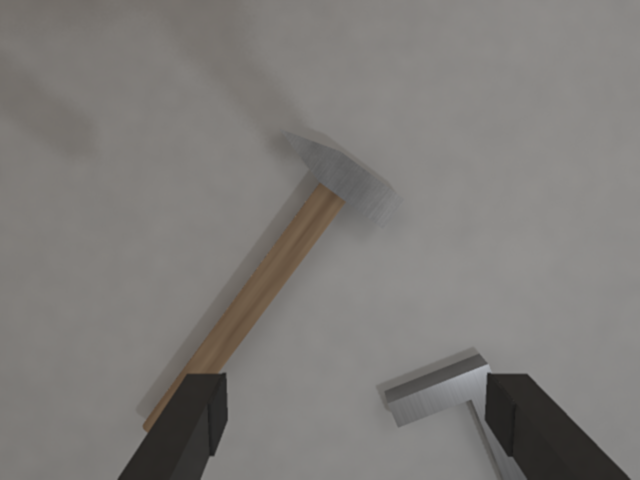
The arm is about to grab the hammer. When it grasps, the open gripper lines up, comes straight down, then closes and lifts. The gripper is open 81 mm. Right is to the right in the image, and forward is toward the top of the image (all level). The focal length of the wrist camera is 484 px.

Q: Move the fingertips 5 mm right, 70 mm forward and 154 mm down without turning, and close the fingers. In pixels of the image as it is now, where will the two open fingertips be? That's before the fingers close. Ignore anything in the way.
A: (281, 169) and (415, 168)

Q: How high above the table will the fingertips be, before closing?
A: 14 mm

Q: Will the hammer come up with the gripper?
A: Yes.
